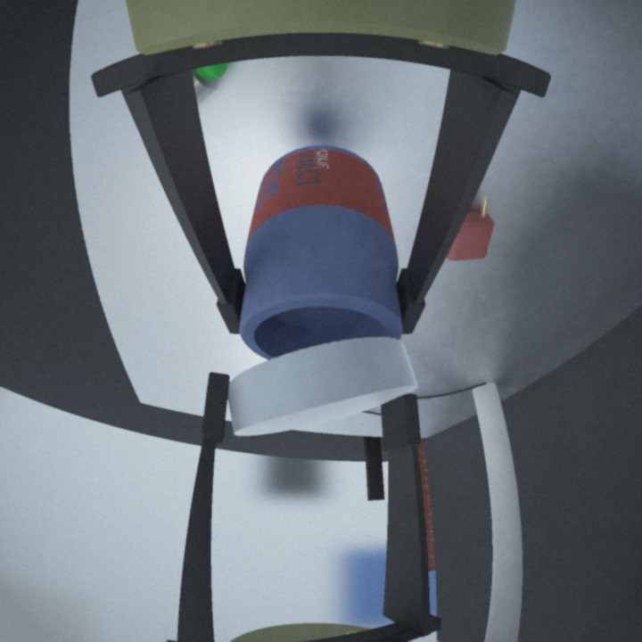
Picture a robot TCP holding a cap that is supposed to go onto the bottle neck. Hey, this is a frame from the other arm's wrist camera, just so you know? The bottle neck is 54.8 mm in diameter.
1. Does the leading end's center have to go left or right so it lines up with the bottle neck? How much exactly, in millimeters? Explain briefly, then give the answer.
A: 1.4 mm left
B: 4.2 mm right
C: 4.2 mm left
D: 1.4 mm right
Leading end at [316, 373], bottle neck at [321, 342]
Gap along the axis ≈ 10.2 mm
Pushed straight on, it lands at [316, 345]
Its miss has a component of 4.2 px left
Scale that way ≈ 2.95 px/mm
Offset = 4.2 / 2.95 = 1.4 mm
Answer: D
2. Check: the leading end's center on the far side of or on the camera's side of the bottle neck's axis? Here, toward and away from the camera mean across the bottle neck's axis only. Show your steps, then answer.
Leading end at [316, 373], bottle neck at [321, 342]
Gap along the axis ≈ 10.2 mm
Pushed straight on, it lands at [316, 345]
Its miss has a component of 3.8 px away from the camera
Scale that way ≈ 1.25 px/mm
Offset = 3.8 / 1.25 = 3.0 mm
Answer: far side
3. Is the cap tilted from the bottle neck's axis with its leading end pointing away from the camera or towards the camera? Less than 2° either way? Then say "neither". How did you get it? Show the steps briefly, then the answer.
If it were straight, the cap would be seen about 71° from end-on
It's seen about 77° from end-on
Its rear end leans 77 - 71 = 6° away from the camera, so its leading end points towards the camera
Answer: towards
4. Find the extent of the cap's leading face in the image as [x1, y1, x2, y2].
[226, 336, 403, 398]
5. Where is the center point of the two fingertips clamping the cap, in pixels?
[316, 392]
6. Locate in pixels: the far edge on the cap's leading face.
[315, 390]
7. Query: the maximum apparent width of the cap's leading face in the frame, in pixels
182 px
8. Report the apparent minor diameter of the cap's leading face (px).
43 px
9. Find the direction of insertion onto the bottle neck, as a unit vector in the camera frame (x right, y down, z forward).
[0.00, -0.87, 0.49]
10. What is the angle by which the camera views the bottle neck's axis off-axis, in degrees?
65°
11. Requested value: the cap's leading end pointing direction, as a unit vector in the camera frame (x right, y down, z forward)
[-0.25, -0.89, 0.38]
